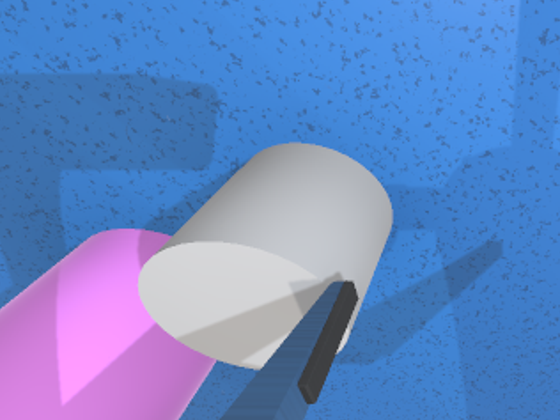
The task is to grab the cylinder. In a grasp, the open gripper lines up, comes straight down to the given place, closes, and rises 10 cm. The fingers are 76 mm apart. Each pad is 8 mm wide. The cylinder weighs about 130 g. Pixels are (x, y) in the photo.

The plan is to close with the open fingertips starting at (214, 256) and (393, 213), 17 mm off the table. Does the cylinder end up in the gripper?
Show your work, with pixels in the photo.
Way in: clear.
The fingers overlap it by 36 mm from their tips.
Width at the pads: 59 mm
Once gripped, the pads press on it head-on.
Weight: about 130 g
Center of mass: (288, 253), 1 mm horizontally from the middle of where it's gripped
The pads can hold that.
Answer: Yes.
